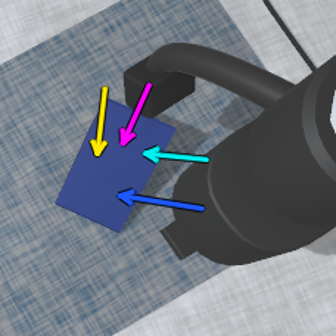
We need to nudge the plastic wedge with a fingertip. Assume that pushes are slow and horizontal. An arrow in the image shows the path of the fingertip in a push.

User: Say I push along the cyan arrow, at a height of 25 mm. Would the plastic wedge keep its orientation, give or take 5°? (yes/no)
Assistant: yes
